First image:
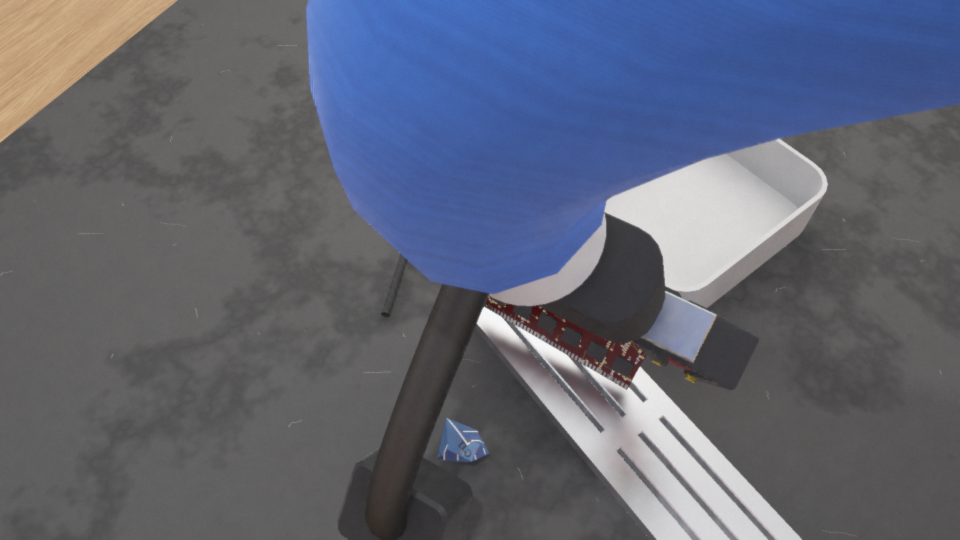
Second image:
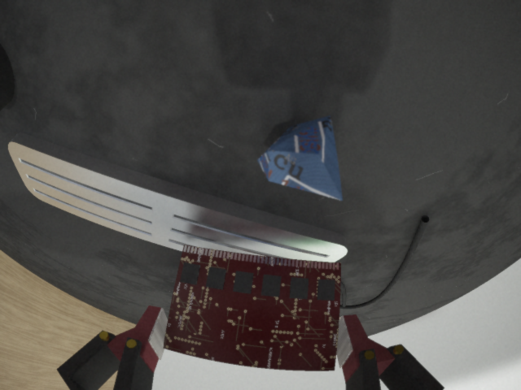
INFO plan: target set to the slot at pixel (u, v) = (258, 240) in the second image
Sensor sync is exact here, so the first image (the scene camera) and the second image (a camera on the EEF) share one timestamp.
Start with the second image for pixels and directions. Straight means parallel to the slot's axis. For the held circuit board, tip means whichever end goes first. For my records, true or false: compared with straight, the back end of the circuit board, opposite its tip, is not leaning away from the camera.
False

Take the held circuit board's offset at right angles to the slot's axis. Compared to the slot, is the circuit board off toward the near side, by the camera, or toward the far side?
Toward the far side, 9 mm.

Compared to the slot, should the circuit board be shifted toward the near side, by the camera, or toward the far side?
Toward the near side, 9 mm.

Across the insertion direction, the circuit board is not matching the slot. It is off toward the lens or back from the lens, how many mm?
Back from the lens, 9 mm.

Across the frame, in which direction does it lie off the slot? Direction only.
right

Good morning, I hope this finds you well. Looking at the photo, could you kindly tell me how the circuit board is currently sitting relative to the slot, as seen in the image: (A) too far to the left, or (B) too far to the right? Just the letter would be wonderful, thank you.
B

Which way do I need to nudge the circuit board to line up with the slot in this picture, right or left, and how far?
Left, 2 mm

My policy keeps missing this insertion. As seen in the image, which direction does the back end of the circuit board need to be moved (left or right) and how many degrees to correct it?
Right, 3 degrees
